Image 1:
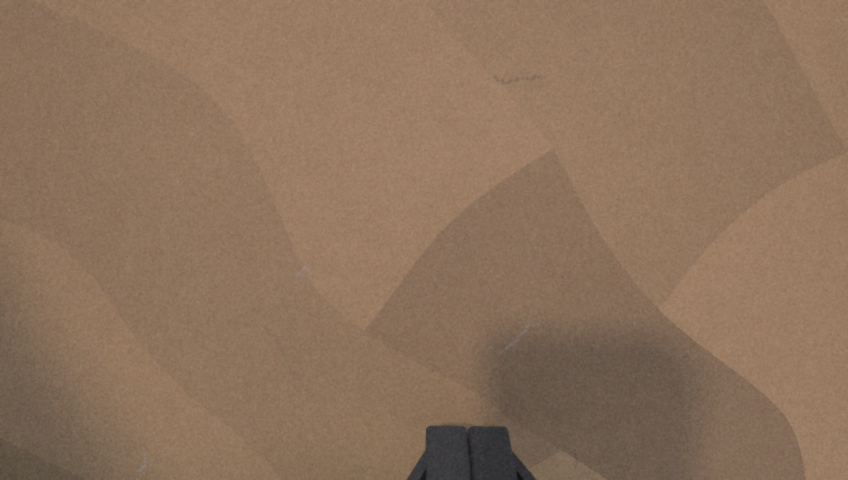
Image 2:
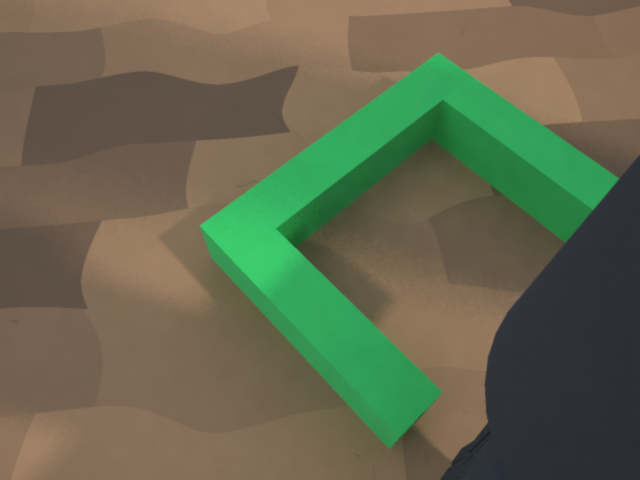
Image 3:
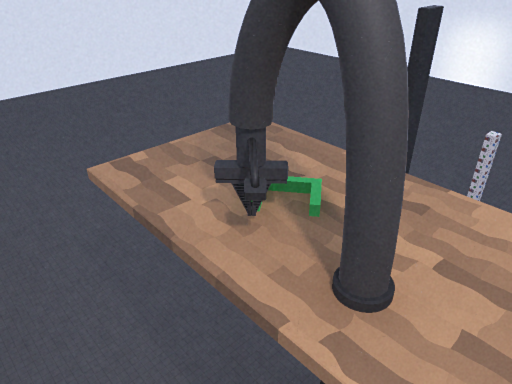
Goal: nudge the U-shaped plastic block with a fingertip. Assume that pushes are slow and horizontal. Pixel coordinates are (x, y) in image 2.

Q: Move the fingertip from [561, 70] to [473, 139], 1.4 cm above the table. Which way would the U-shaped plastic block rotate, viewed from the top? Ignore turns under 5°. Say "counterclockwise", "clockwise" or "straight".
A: straight
